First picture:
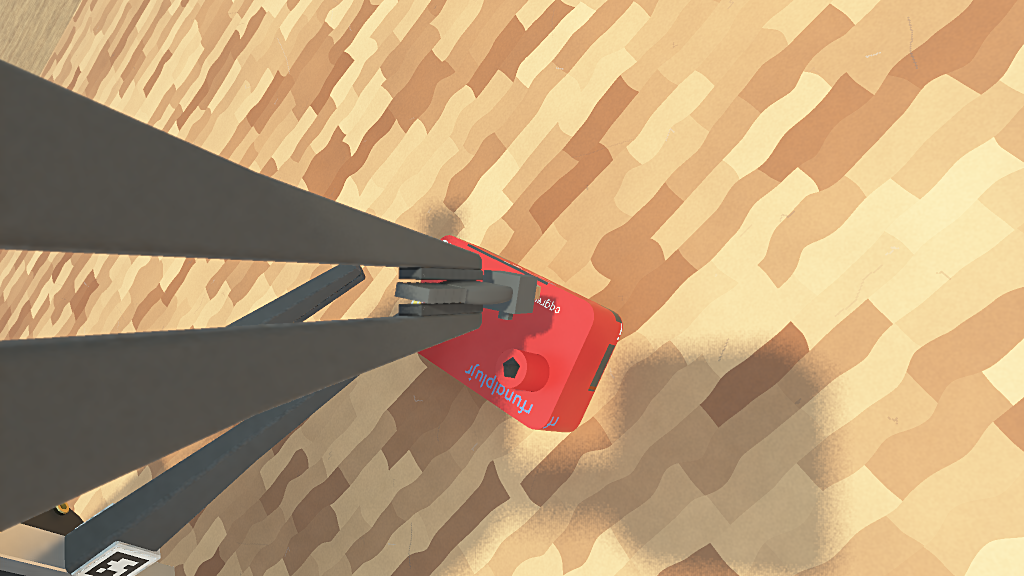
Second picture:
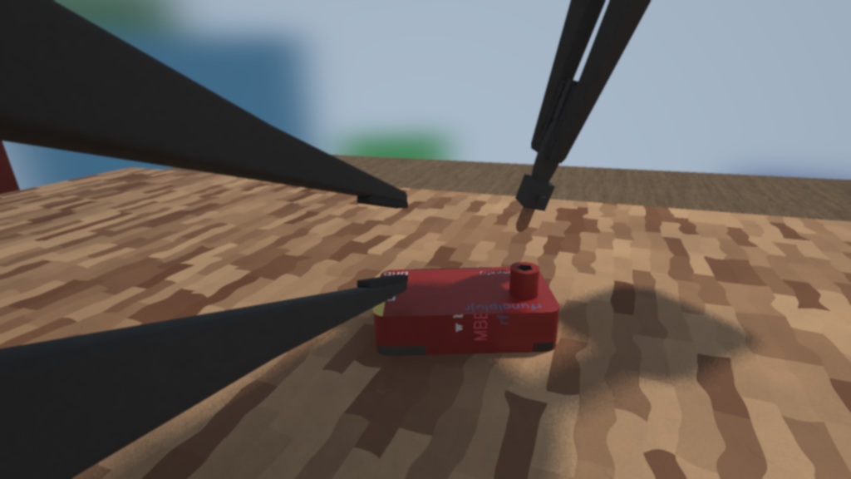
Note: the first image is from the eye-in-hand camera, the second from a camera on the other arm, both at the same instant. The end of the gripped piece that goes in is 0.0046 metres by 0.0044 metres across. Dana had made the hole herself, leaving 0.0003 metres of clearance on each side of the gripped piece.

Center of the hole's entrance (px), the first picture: (510, 368)
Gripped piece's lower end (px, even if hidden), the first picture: (536, 291)
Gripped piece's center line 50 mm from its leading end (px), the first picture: (427, 292)
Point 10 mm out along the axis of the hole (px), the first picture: (485, 363)
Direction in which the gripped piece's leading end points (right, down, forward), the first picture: [0.41, 0.00, 0.91]
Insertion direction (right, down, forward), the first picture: [0.59, 0.20, 0.78]
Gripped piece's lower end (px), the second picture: (519, 230)
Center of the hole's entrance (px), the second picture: (524, 267)
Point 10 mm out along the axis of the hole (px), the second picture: (526, 240)
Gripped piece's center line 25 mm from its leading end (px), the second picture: (544, 168)
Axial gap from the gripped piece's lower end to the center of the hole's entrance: 6 mm
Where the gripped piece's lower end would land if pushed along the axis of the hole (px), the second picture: (518, 245)
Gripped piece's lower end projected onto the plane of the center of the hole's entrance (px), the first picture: (550, 296)
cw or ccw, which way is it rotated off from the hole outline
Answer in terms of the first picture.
ccw
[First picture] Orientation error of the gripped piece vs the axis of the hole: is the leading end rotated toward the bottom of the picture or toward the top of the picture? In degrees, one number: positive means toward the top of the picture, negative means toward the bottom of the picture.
9
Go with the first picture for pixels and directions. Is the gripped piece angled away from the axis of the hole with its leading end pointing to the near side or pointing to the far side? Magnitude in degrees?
Far side, 15°
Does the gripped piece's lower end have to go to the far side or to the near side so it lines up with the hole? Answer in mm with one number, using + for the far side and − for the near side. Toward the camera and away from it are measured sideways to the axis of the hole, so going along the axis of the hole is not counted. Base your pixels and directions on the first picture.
6
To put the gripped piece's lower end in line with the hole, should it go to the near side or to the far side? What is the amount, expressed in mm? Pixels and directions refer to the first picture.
Far side, 6 mm
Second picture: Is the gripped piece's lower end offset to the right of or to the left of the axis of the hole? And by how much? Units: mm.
Left, 3 mm
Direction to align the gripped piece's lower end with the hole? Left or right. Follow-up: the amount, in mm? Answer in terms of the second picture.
Right, 3 mm
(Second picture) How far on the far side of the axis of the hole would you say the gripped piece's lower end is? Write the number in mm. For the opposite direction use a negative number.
20
